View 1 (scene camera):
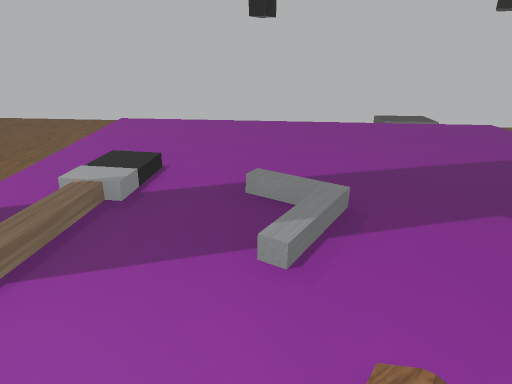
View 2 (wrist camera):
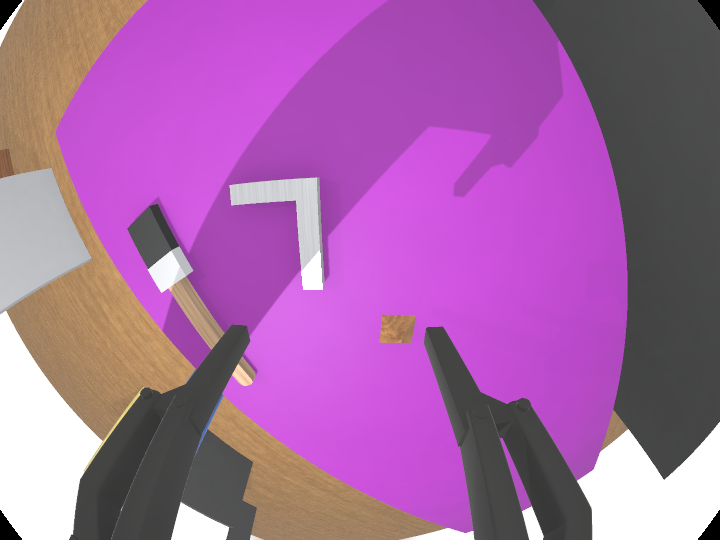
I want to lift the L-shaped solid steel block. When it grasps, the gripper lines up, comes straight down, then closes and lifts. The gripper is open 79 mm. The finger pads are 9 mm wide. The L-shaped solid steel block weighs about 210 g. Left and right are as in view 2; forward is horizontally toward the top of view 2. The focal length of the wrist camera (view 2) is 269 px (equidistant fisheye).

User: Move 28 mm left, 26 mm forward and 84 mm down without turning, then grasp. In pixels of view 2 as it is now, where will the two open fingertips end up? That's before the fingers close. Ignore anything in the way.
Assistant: (250, 235) and (360, 233)

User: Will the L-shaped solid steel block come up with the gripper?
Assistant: No.

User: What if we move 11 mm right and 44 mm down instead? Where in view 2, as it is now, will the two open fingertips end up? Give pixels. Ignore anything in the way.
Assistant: (291, 292) and (426, 292)

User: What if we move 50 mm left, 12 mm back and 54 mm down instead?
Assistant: (213, 300) and (324, 303)

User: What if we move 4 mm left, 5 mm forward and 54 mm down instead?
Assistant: (271, 277) and (399, 278)

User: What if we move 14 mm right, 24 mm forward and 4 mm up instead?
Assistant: (267, 290) and (466, 289)

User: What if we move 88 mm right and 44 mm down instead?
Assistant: (422, 292) and (532, 289)

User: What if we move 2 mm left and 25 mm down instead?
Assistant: (261, 307) and (411, 308)

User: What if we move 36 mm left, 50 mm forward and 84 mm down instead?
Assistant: (237, 202) and (348, 198)

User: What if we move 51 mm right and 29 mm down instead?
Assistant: (360, 305) and (497, 301)
